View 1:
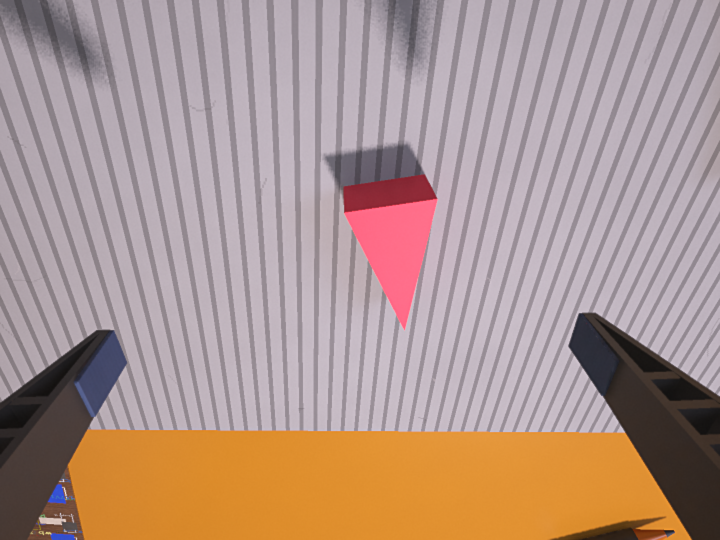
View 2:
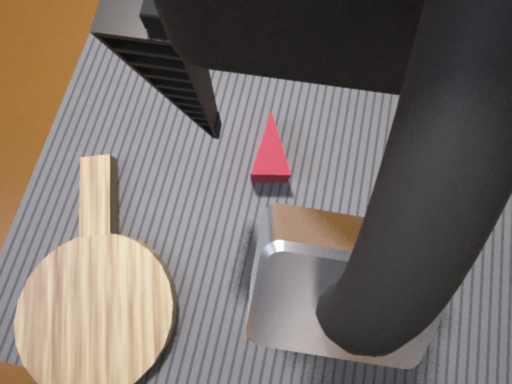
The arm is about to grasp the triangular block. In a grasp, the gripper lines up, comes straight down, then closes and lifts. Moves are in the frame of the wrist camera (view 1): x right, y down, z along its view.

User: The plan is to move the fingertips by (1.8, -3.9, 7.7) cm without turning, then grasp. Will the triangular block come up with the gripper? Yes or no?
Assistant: Yes

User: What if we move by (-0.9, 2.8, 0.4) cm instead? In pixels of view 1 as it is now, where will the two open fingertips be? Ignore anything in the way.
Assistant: (90, 463) and (527, 444)
